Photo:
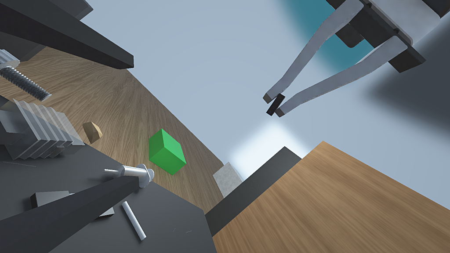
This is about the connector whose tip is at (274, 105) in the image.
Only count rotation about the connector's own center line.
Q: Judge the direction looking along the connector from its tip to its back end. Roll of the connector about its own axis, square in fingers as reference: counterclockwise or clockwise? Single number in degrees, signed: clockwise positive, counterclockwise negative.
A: -16.5

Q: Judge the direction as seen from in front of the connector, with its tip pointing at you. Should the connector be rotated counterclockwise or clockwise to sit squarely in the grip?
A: Clockwise
